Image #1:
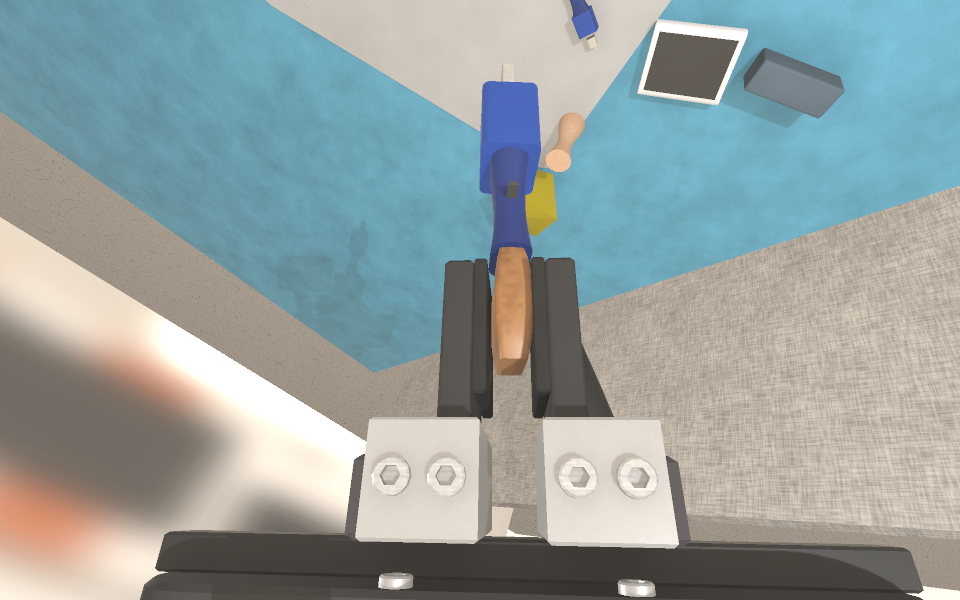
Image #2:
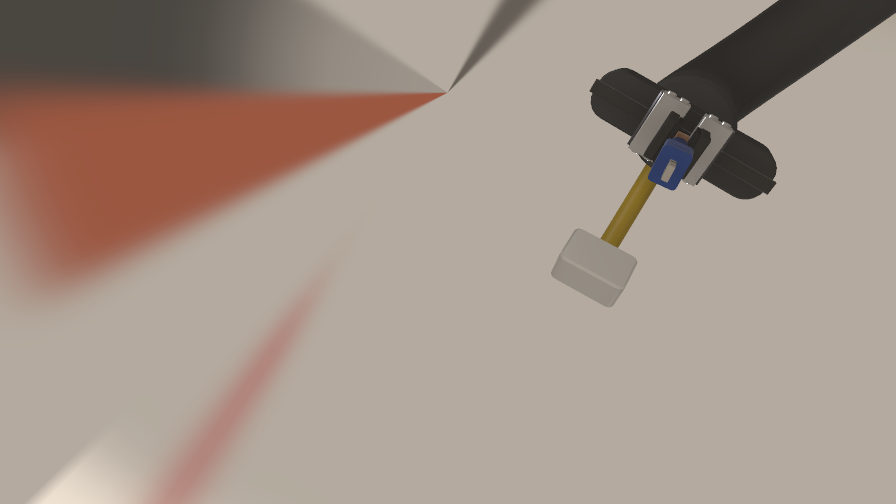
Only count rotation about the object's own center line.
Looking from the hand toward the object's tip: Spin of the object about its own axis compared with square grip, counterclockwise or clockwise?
clockwise
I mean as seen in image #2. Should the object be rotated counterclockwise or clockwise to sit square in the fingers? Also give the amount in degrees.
clockwise, 6.2°
